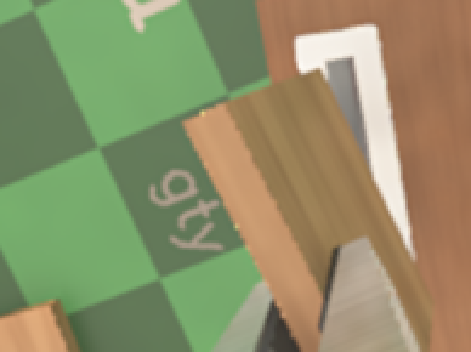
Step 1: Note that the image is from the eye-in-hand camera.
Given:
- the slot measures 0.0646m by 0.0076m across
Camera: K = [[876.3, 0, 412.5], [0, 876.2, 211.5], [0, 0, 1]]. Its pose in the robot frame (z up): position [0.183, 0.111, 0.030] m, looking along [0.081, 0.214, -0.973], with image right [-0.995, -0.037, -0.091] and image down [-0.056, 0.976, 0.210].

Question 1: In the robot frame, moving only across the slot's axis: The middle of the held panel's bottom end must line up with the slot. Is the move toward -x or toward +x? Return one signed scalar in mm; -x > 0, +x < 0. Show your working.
Move to the right ≈ -3.7 mm, along [-1.00, -0.04, 0.00]
Move toward the bottom of the picture ≈ 0.2 mm, along [-0.04, 1.00, 0.00]
x: -3.7 × -1.0 + 0.2 × -0.04 = 3.7 mm
Answer: -3.7

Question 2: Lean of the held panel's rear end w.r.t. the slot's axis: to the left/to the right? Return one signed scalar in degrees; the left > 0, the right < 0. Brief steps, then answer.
Leading end at (366, 192)
50 mm back along its center line: (338, 245)
If it were straight, that would be at (328, 243)
The difference has a component of 9.8 px to the right
At about 5.27 px/mm, that's 9.8 / 5.27 = 1.9 mm
Its rear end leans asin(1.9 / 50) = 2° that way, so its leading end points to the left
Answer: -2

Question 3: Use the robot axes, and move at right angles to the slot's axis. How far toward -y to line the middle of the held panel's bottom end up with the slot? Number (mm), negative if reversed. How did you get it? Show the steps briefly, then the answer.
Move to the right ≈ -3.7 mm, along [-1.00, -0.04, 0.00]
Move toward the bottom of the picture ≈ 0.2 mm, along [-0.04, 1.00, 0.00]
y: -3.7 × -0.04 + 0.2 × 1.0 = 0.3 mm
Answer: -0.3

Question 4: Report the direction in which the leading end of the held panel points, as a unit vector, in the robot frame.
[0.04, -0.01, -1.00]

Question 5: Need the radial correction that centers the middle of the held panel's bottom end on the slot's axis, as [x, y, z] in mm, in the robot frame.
[3.6, 0.3, 0.0]

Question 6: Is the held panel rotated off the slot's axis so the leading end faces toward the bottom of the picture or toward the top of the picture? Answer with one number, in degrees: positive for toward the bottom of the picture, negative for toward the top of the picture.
-1

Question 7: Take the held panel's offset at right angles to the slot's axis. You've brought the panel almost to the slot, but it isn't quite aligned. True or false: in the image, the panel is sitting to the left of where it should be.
False

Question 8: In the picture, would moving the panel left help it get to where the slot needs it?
Yes

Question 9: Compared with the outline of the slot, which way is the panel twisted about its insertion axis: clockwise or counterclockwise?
It's twisted counterclockwise.

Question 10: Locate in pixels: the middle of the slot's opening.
(360, 182)

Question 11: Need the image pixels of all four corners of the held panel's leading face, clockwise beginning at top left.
(294, 78), (320, 66), (434, 301), (409, 312)

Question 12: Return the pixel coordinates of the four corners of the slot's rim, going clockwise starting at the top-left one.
(324, 60), (353, 55), (394, 299), (366, 302)

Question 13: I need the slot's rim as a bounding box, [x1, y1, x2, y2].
[324, 55, 394, 302]

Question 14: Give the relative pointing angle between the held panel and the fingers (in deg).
12 degrees

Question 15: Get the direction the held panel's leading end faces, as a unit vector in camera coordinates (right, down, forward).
[0.05, -0.22, 0.97]

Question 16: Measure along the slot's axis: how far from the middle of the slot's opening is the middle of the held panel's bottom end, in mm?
Unclear when looking along the axis: roughly 0 to 18 mm. A look from the side would settle it.

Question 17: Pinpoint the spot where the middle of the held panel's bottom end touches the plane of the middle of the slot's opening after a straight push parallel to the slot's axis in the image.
(374, 182)
